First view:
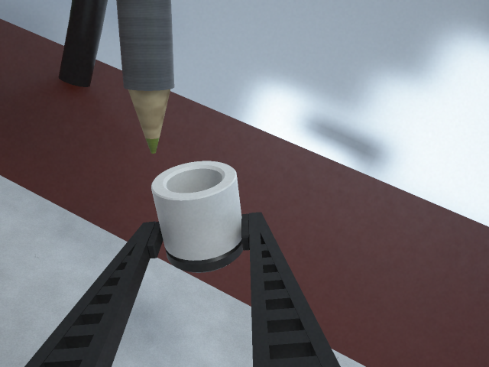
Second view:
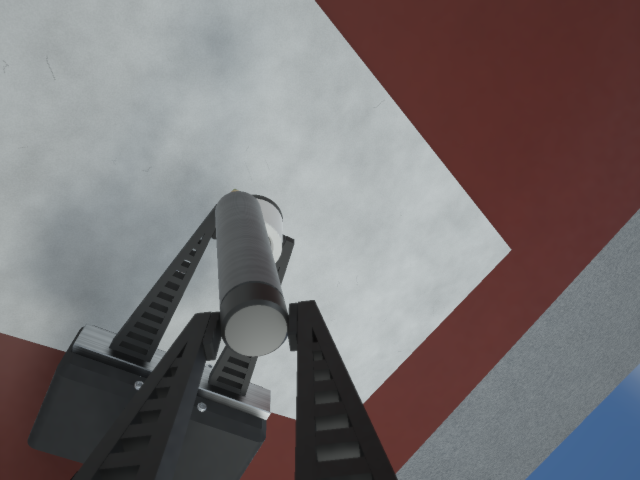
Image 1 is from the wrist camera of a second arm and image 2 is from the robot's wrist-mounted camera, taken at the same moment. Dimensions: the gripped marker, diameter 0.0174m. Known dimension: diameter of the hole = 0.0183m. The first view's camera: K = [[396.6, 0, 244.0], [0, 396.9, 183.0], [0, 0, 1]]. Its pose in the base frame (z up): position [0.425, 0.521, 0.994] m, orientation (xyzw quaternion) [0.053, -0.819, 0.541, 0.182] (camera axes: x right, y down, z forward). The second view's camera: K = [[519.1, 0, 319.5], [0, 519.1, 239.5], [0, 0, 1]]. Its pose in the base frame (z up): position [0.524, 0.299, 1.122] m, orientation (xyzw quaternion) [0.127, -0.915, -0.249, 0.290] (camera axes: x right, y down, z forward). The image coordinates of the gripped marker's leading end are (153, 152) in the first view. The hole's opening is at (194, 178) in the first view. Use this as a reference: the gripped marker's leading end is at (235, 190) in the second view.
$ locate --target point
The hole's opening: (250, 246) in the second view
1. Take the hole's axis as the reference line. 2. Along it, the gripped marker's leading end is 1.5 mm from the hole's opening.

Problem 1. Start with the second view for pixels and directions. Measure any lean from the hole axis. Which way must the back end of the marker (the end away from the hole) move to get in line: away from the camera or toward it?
Away from the camera

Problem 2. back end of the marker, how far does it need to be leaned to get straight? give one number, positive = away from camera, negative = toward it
+4°

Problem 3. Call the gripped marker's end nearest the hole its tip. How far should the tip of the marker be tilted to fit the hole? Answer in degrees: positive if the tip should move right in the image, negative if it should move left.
+8°

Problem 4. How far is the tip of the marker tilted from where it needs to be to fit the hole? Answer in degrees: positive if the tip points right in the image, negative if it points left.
-8°

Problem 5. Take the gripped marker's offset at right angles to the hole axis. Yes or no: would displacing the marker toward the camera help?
No

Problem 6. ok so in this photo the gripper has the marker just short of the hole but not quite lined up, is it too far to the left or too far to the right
too far to the left
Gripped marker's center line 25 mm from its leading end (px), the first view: (149, 84)
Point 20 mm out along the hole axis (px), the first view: (183, 118)
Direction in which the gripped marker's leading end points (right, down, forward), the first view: [-0.03, 0.93, 0.37]
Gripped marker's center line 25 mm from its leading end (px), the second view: (238, 213)
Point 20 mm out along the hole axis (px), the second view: (247, 269)
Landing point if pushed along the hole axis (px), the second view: (235, 189)
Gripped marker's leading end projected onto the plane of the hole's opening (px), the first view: (154, 156)

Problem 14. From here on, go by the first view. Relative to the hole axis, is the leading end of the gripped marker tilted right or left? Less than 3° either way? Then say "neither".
Left
